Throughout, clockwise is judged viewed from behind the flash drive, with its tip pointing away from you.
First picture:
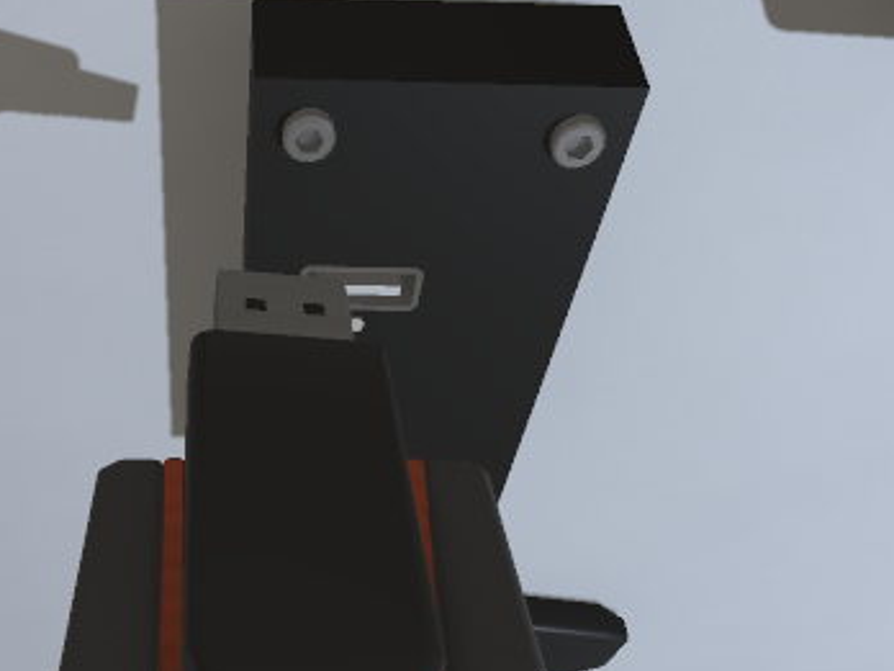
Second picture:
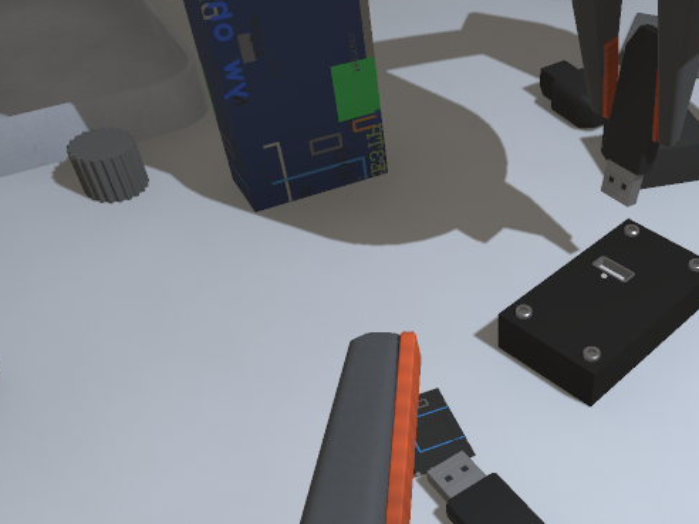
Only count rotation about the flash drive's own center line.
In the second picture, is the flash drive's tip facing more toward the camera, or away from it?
Away
